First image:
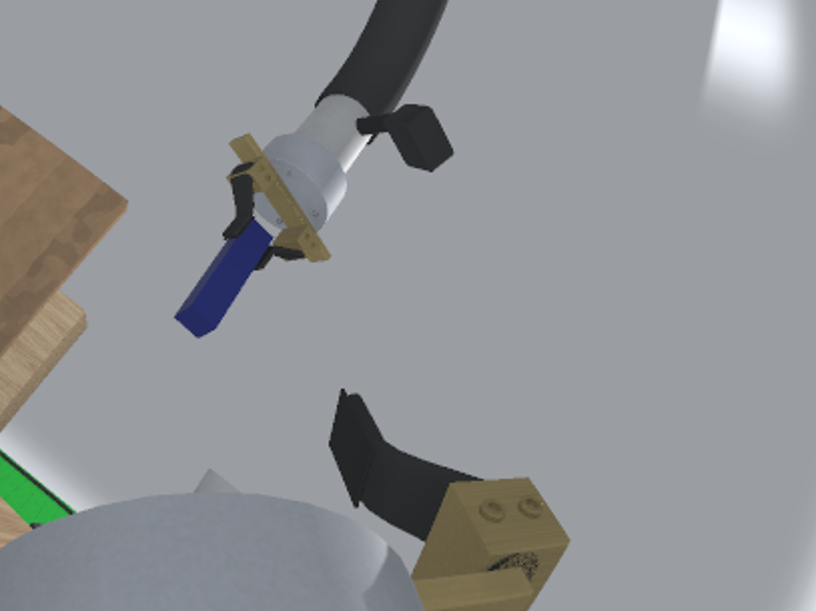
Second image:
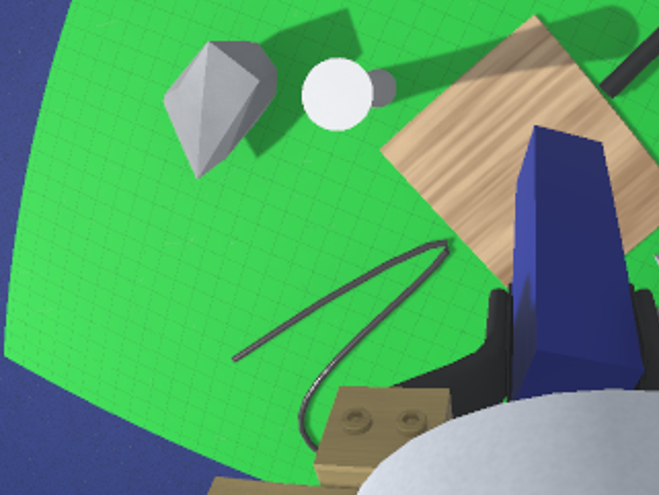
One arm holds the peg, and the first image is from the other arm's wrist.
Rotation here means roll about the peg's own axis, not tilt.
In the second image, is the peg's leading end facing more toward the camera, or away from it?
away
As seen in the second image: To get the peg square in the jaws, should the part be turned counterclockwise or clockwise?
counterclockwise
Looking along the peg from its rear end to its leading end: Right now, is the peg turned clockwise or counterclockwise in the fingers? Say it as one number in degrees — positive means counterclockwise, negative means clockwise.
-15
